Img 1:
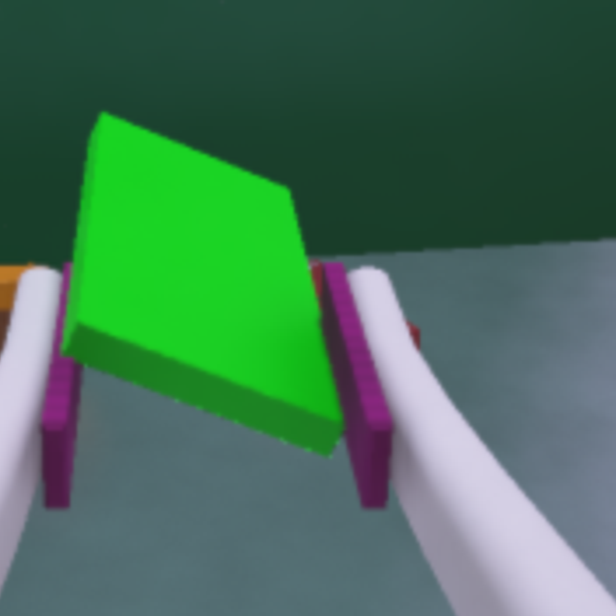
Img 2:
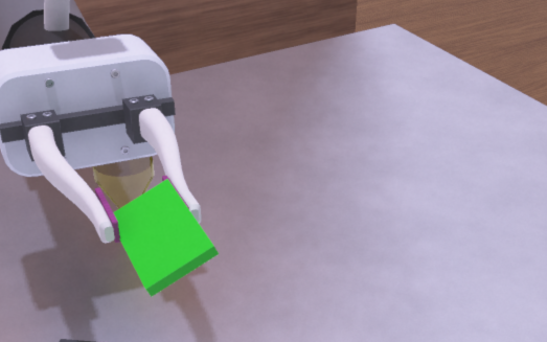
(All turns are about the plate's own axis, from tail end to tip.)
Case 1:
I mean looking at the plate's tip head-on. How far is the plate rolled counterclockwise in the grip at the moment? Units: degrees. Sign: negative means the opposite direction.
24
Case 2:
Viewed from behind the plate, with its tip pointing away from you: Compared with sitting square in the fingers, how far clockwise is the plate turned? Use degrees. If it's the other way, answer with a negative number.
24
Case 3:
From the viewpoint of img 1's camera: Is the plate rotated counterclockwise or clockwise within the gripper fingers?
Clockwise
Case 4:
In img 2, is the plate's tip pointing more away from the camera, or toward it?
Toward
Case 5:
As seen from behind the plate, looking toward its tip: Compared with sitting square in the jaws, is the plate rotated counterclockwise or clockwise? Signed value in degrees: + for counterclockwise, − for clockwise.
-24
